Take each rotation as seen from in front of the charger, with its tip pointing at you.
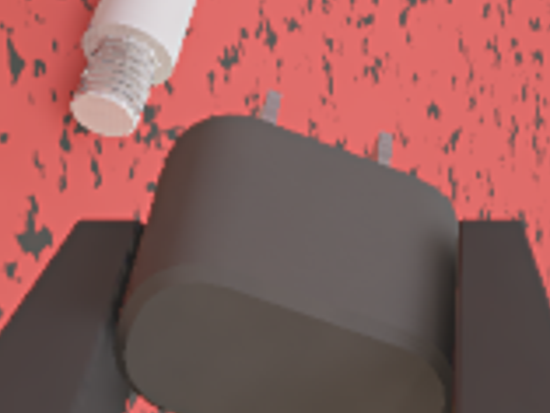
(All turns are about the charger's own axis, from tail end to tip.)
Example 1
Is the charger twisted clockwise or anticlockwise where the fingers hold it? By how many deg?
Anticlockwise, 23.3°
